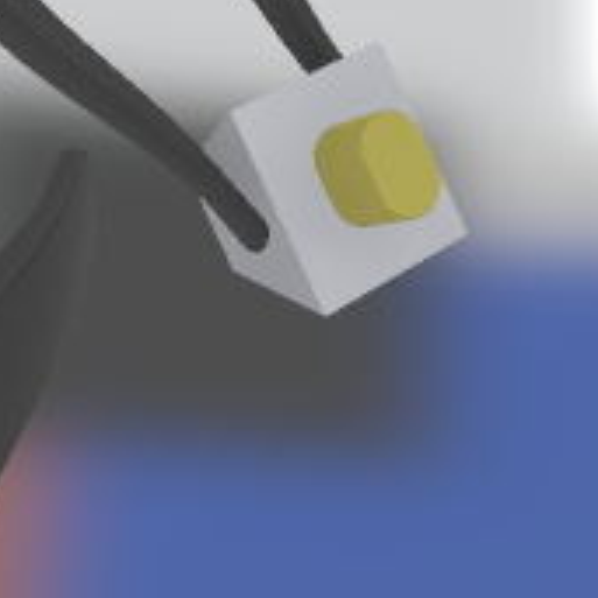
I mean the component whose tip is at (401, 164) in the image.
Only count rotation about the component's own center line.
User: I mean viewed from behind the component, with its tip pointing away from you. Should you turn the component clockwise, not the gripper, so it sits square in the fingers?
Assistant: yes

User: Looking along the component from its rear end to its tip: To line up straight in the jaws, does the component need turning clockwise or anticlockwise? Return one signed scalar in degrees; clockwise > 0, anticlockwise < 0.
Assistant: 8

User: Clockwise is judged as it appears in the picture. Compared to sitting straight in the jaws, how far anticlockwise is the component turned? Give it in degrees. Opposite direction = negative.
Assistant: -8
